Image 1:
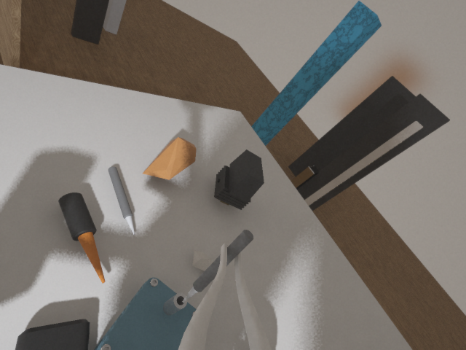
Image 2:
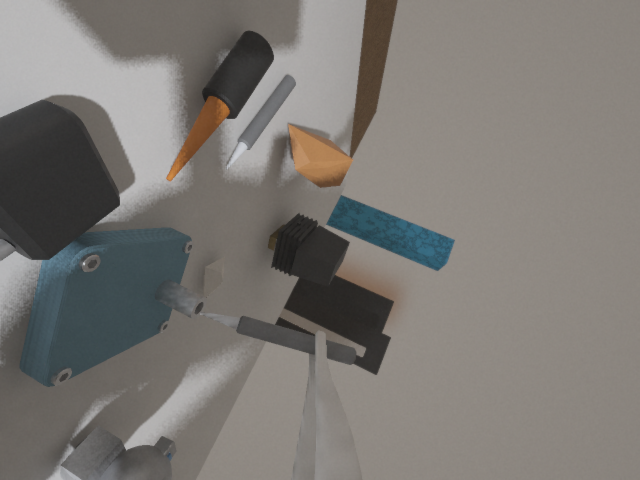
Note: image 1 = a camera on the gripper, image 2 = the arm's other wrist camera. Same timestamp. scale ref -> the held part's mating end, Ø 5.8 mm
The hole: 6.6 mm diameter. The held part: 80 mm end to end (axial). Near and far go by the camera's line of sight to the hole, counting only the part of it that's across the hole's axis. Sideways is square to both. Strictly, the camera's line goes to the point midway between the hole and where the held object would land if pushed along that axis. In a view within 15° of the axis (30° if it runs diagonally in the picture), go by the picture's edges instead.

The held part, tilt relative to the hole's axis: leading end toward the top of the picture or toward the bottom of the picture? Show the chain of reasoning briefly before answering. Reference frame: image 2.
Leading end at [200, 312]
50 mm back along its center line: [298, 341]
If it were straight, that would be at [292, 360]
The difference has a component of 20.4 px toward the top of the picture
At about 2.2 px/mm, that's 20.4 / 2.2 = 9.3 mm
Its tail end leans asin(9.3 / 50) = 11° that way, so its leading end points toward the bottom of the picture
Answer: down
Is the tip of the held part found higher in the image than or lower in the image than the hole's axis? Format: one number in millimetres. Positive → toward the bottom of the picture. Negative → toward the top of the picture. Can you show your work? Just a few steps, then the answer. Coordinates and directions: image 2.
Leading end at [200, 312], hole at [199, 308]
Gap along the axis ≈ 1.3 mm
Pushed straight in, it lands at [197, 311]
Its miss has a component of 3.6 px toward the bottom of the picture
Scale that way ≈ 2.2 px/mm
Offset = 3.6 / 2.2 = 1.6 mm
Answer: 1.6
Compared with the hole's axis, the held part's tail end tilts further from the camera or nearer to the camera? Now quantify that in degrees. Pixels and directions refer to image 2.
15° further
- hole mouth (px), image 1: [180, 300]
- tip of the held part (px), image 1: [183, 301]
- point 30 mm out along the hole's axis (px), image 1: [199, 288]
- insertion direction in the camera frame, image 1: [-0.57, 0.59, 0.58]
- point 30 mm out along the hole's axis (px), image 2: [253, 335]
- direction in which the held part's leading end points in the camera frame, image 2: [-0.94, -0.31, -0.13]
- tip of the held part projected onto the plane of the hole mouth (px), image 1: [182, 302]
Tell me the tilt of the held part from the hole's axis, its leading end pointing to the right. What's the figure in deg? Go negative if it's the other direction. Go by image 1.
-6
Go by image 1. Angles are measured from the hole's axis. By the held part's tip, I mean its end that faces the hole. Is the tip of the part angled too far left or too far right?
Too far left
